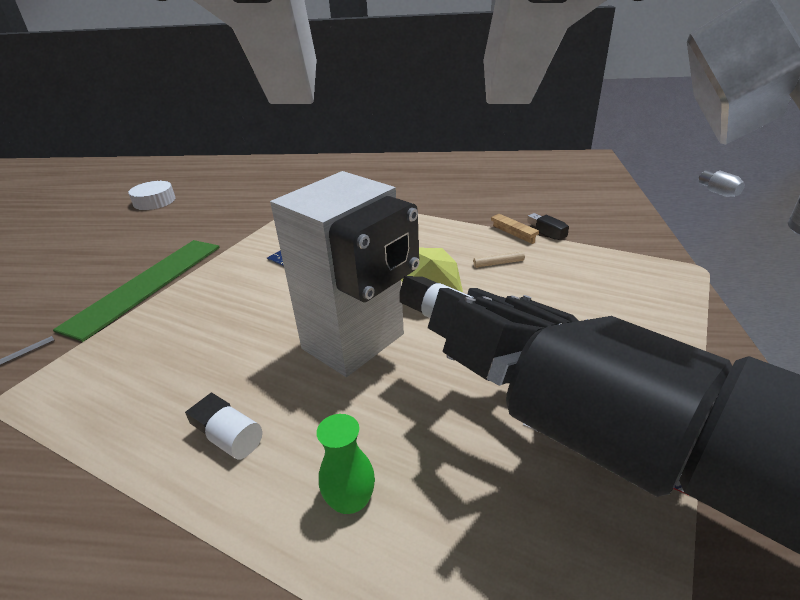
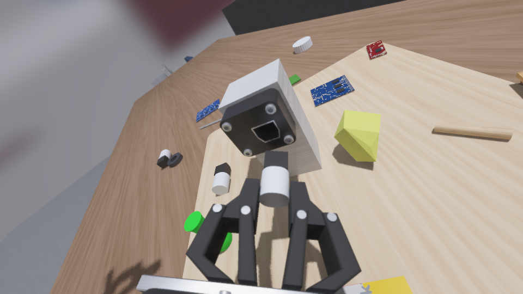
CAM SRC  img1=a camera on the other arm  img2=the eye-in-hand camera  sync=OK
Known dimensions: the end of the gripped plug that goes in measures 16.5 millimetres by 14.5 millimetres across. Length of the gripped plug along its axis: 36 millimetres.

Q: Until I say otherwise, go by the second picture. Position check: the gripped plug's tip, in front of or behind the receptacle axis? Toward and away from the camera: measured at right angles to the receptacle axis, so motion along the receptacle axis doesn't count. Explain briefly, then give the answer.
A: The second picture: tip at x=276, y=157, receptacle at x=267, y=132
The first picture: tip at x=409, y=289, receptacle at x=397, y=252
Let g be the gap along the axis, d the offset away from the second picture's camera, and s the offset to the right in the second picture
s ≈ 8.1 mm
In the second picture it looks 17.9 mm out along the axis: 0.65 g + 0.76 d - 0.03 s = 17.9
In the first picture it looks 15.4 mm across the axis (down is positive): 0.99 d - 0.14 s = 15.4
Solving: g = 8.4 mm, d = 16.7 mm
Final answer: Behind
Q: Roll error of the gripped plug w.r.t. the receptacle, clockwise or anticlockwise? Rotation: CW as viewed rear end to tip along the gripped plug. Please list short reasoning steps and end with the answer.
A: Across its tip, its midline runs from x=265, y=156 to x=287, y=158
Matched to the receptacle, that would run from x=266, y=160 to x=286, y=154
So it's rolled about 28° clockwise
Final answer: Clockwise
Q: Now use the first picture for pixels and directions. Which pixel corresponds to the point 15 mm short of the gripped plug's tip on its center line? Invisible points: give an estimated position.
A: x=431, y=299
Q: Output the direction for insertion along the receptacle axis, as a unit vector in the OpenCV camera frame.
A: [-0.75, -0.35, 0.56]
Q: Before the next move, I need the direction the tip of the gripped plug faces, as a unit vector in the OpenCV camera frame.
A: [-0.75, -0.35, 0.56]
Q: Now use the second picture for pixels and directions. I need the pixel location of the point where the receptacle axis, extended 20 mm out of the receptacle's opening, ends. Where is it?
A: x=265, y=152
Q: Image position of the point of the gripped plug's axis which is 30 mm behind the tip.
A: x=274, y=192
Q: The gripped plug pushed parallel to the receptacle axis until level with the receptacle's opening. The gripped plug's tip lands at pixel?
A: x=276, y=149
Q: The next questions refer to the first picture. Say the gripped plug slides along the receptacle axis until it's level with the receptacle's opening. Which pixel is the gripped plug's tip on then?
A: x=397, y=283
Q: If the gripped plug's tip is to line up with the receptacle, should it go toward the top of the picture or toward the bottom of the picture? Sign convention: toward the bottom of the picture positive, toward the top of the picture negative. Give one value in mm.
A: -15.0
